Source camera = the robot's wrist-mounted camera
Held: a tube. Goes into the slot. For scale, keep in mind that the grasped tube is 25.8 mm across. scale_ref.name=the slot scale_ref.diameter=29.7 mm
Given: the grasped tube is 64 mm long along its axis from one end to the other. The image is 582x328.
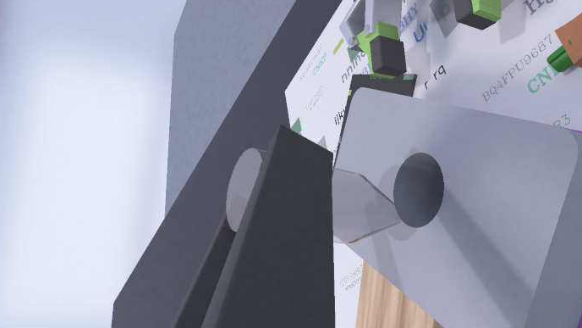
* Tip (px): (397,216)
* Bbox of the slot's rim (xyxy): [393, 152, 444, 227]
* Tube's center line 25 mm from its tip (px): (346,207)
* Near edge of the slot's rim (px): (443,191)
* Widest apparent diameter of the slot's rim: 75 px
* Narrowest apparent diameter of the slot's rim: 50 px
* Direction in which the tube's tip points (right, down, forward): [0.77, 0.21, 0.60]
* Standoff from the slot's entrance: 4.8 mm
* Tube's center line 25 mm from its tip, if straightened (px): (343,211)
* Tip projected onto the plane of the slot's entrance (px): (406,216)
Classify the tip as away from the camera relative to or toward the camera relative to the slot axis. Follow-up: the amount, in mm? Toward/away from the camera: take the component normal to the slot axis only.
Away, 4.8 mm
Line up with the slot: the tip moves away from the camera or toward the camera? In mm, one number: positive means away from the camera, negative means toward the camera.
-4.8
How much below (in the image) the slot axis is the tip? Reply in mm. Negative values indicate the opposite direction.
11.1
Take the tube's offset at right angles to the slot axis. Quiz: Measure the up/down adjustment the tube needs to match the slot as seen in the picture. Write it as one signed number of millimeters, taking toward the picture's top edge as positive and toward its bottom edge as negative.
+11.1 mm
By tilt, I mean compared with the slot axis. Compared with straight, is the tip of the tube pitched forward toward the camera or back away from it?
The tip is pitched back away from the camera.
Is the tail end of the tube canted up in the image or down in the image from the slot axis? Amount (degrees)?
Up, 4 degrees
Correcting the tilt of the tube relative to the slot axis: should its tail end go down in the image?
Yes
